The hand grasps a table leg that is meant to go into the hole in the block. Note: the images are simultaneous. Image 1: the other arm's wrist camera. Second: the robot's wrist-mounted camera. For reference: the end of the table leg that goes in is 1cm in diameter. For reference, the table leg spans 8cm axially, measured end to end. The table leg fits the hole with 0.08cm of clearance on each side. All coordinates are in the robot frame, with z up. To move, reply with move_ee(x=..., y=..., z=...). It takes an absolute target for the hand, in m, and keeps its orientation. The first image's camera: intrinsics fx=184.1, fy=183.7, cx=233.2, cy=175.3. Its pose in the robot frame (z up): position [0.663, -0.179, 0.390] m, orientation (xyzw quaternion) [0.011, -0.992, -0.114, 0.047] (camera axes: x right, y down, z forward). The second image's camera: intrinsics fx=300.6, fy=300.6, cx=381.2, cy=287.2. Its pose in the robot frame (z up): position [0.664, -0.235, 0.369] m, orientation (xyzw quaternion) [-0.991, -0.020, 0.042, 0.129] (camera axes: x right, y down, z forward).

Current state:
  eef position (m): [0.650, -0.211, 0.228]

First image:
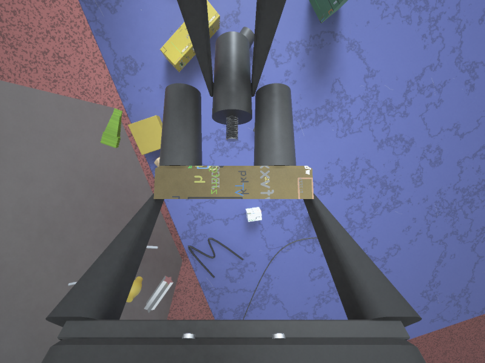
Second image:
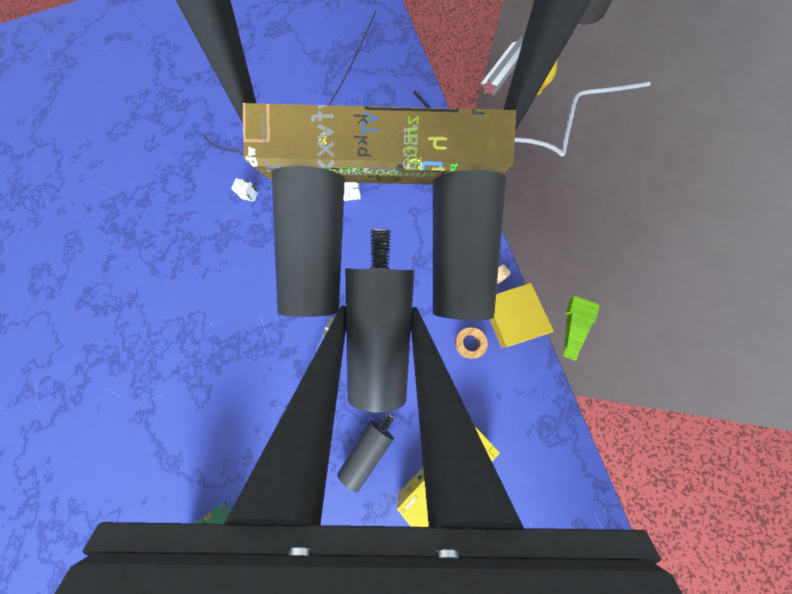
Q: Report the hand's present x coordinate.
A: 0.650
